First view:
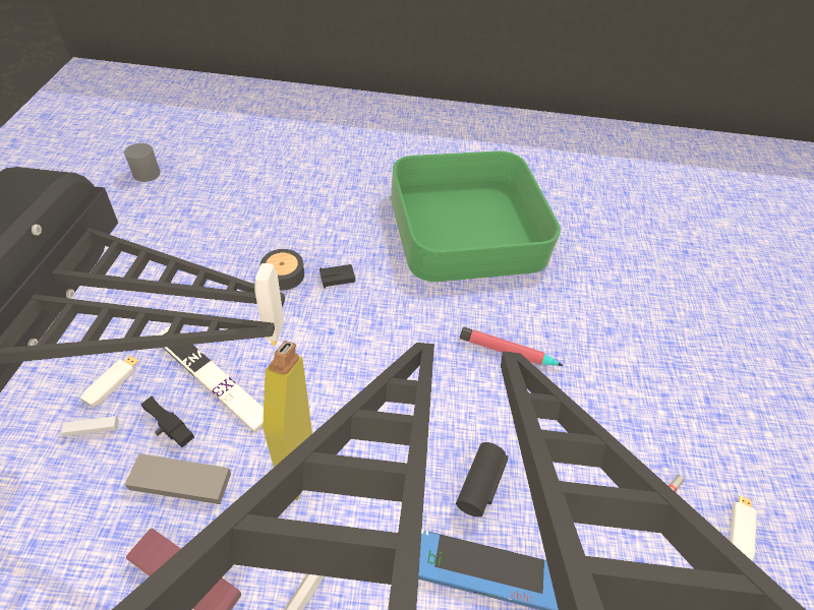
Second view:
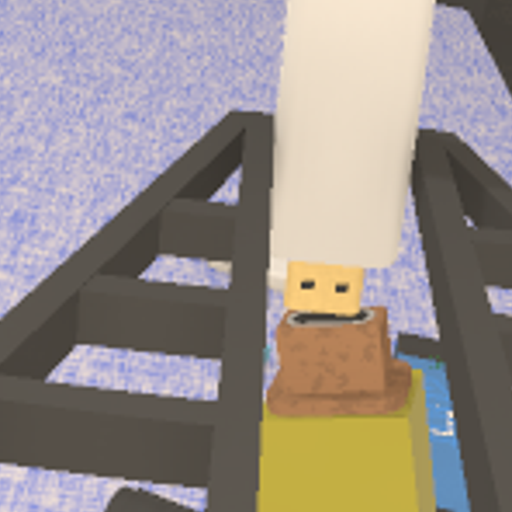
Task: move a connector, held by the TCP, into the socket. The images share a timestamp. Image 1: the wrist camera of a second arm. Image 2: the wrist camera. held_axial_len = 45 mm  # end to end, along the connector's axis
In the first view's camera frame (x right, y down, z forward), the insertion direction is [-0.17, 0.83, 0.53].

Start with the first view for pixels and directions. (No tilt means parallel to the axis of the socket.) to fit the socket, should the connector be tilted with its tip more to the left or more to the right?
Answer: left

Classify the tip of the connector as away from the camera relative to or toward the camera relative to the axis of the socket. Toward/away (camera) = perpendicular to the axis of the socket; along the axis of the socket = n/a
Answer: Away

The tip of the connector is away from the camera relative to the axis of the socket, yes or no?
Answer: Yes

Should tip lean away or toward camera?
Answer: toward

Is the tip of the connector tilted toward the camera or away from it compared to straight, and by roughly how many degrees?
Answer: Away from the camera, 13°

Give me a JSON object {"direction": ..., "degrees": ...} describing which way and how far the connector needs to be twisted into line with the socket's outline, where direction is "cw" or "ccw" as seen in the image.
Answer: {"direction": "cw", "degrees": 12}

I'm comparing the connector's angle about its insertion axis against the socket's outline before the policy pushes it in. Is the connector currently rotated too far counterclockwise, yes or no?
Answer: Yes.
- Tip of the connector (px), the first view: (275, 339)
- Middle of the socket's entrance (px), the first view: (285, 347)
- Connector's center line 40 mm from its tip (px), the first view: (265, 279)
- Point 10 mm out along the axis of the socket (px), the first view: (286, 331)
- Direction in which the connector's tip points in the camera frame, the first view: [-0.06, 0.69, 0.72]
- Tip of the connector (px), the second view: (320, 308)
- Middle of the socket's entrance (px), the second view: (330, 317)
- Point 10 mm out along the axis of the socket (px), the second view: (319, 234)
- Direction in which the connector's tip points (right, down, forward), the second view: [-0.08, 0.96, 0.28]
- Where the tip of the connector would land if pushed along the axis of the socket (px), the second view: (324, 336)
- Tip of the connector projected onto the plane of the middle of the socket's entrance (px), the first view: (275, 345)

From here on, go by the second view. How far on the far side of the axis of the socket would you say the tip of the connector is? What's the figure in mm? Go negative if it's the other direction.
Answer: -5.2
